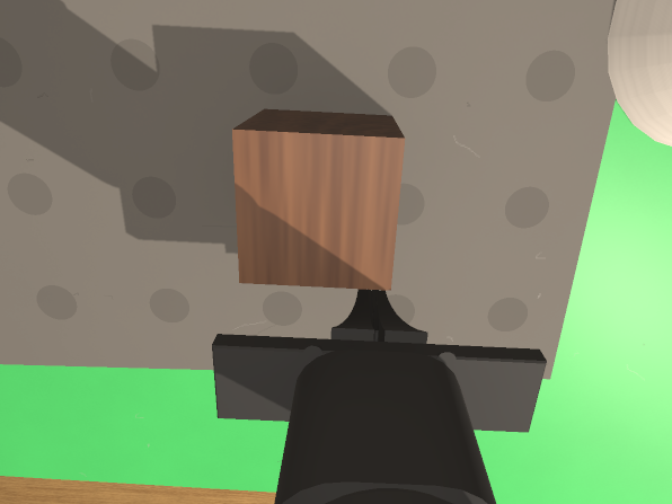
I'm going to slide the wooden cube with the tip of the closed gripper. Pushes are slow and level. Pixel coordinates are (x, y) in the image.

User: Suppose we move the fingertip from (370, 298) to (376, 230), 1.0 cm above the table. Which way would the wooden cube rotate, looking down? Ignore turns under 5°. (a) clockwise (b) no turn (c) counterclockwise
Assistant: c
